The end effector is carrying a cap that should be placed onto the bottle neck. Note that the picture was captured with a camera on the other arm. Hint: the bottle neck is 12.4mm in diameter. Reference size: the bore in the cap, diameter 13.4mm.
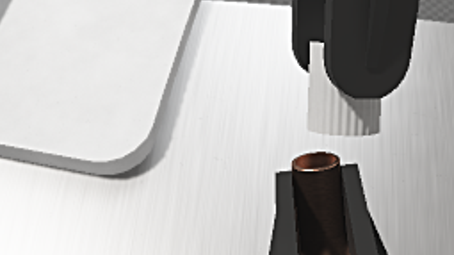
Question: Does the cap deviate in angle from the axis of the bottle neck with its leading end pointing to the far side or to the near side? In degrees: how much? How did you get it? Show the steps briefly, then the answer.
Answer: Leading end at [343, 130]
10 mm back along its center line: [345, 92]
If it were straight, that would be at [340, 94]
The difference has a component of 2.0 px to the far side
At about 1.07 px/mm, that's 2.0 / 1.07 = 1.9 mm
Its back end leans asin(1.9 / 10) = 11° that way, so its leading end points to the near side
Answer: Near side, 11 degrees
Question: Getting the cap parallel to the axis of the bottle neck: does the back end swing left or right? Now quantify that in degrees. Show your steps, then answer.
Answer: Leading end at [343, 130]
10 mm back along its center line: [345, 92]
If it were straight, that would be at [340, 94]
The difference has a component of 4.9 px right
At about 3.81 px/mm, that's 4.9 / 3.81 = 1.3 mm
Its back end leans asin(1.3 / 10) = 7° that way, so its leading end points left
Answer: Left, 7 degrees
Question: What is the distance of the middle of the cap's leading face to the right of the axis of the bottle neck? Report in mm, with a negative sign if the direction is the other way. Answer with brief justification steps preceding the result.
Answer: Leading end at [343, 130], bottle neck at [315, 160]
Gap along the axis ≈ 3.2 mm
Pushed straight on, it lands at [344, 141]
Its miss has a component of 30.7 px right
Scale that way ≈ 3.86 px/mm
Offset = 30.7 / 3.86 = 8.0 mm
Answer: 8.0
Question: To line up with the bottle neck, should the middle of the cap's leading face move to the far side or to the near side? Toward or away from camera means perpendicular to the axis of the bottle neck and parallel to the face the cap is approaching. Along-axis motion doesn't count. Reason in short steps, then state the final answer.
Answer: Leading end at [343, 130], bottle neck at [315, 160]
Gap along the axis ≈ 3.2 mm
Pushed straight on, it lands at [344, 141]
Its miss has a component of 16.2 px to the far side
Scale that way ≈ 1.4 px/mm
Offset = 16.2 / 1.4 = 11.6 mm
Answer: Near side
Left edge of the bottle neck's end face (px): [290, 162]
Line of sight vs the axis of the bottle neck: 68 degrees
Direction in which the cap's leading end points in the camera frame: [-0.04, 0.99, 0.15]
